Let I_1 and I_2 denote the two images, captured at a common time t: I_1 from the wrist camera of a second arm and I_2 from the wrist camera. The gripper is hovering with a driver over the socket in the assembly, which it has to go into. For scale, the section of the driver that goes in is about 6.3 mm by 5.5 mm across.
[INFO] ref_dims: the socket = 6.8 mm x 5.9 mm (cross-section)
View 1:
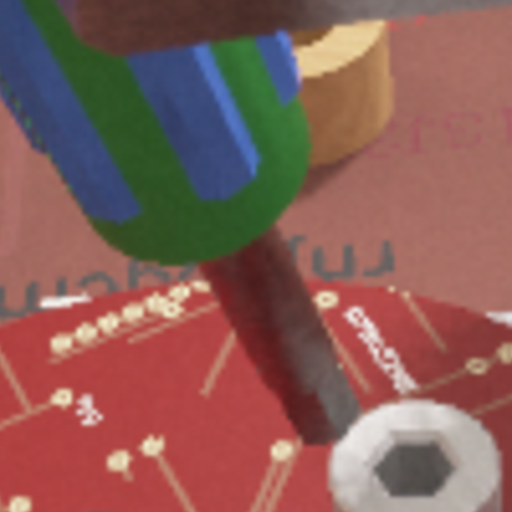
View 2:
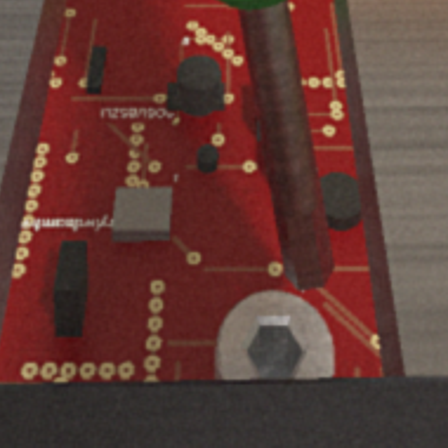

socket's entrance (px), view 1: [413, 463]
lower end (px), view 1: [325, 415]
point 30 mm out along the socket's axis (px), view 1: [386, 199]
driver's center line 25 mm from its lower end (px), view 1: [249, 268]
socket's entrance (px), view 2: [275, 346]
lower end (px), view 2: [310, 274]
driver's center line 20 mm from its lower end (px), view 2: [283, 121]
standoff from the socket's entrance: 5 mm
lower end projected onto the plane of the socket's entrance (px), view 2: [309, 302]
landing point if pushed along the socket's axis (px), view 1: [331, 452]

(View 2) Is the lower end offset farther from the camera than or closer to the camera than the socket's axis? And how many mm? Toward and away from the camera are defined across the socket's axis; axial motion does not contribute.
6 mm farther

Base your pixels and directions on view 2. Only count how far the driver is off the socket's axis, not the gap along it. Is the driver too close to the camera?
No.

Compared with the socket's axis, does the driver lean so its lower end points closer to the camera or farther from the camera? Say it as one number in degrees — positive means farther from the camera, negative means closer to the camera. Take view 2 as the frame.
-12

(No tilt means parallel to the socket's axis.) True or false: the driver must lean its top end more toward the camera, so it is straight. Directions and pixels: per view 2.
True

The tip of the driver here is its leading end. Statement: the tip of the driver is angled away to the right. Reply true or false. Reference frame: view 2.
true

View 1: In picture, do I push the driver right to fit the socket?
Yes

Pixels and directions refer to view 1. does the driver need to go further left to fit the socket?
no
